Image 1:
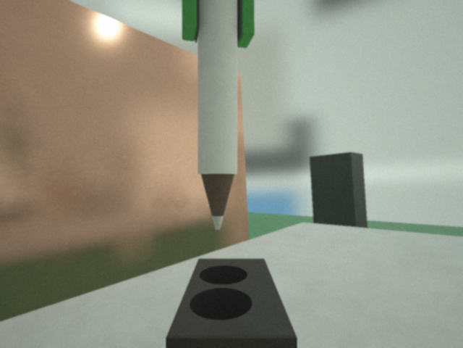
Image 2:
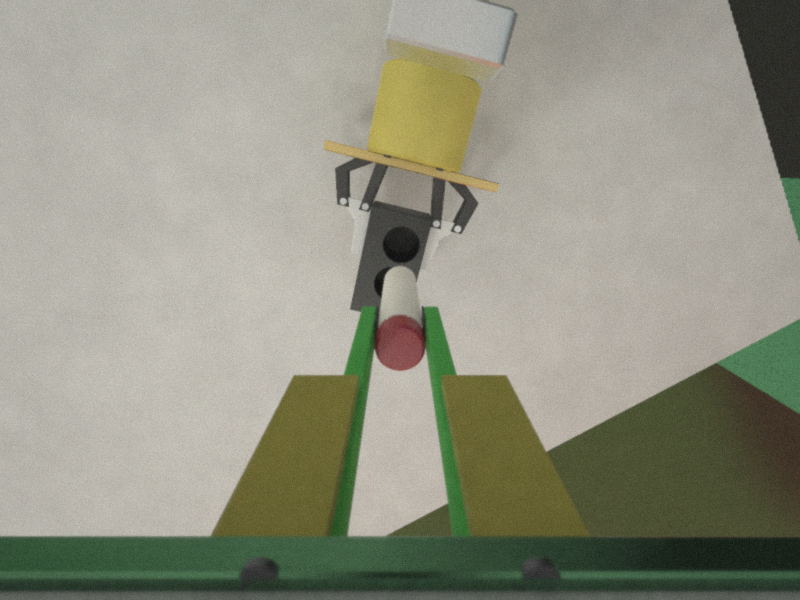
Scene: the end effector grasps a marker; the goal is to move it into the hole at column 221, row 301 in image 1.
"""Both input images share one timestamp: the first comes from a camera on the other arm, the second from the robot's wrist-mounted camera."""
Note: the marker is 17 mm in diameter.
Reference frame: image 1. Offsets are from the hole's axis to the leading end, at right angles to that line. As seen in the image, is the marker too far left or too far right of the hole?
Too far left
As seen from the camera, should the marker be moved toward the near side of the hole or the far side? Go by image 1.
near
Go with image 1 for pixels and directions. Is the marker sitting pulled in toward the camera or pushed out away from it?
Pushed out away from the camera, 10.9 mm.
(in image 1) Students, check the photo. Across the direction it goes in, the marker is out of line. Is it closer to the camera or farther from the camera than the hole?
Farther
